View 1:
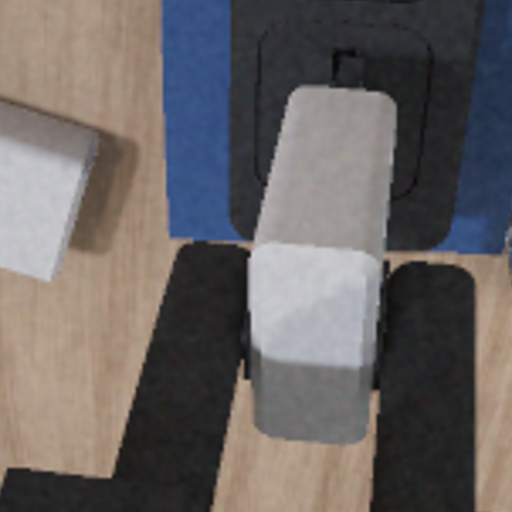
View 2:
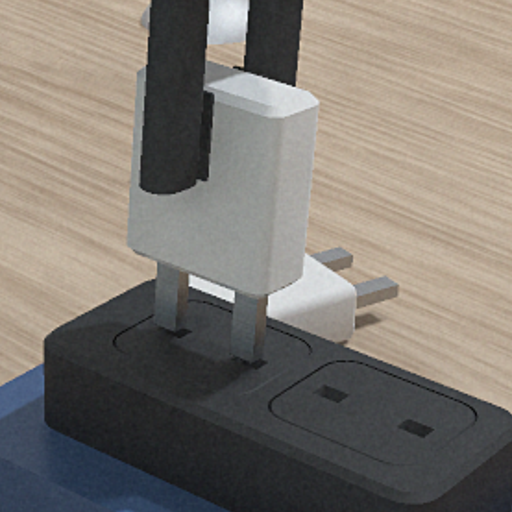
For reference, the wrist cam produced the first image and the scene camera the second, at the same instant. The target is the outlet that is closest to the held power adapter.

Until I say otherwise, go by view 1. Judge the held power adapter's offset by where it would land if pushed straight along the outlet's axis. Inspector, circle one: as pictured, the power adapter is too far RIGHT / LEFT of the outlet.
Right
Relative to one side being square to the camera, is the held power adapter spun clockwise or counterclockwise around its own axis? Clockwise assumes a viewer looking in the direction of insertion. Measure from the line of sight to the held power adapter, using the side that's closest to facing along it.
Counterclockwise
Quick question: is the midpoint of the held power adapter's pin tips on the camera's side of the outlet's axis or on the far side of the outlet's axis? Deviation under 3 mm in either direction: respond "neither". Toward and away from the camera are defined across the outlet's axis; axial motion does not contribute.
neither
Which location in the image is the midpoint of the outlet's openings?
[341, 115]
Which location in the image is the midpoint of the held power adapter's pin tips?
[348, 121]
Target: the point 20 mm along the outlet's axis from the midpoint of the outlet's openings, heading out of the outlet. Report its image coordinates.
[338, 179]
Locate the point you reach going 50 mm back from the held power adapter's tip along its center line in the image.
[319, 303]
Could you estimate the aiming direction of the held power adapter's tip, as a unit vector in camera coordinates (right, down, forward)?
[-0.01, -0.65, 0.76]
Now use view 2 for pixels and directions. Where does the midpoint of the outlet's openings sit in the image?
[212, 345]
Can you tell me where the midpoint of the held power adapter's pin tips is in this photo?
[207, 342]
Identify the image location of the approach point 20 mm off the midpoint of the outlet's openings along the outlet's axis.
[214, 266]
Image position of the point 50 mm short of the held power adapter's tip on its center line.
[223, 133]
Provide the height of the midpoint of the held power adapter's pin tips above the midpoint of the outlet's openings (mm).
1.3 mm
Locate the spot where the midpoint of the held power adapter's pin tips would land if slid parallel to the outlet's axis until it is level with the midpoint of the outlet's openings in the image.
[207, 347]
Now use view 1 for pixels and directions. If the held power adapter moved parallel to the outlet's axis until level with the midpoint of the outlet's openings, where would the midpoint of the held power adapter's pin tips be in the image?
[348, 117]
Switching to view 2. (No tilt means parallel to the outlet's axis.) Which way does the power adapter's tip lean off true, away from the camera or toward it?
Toward
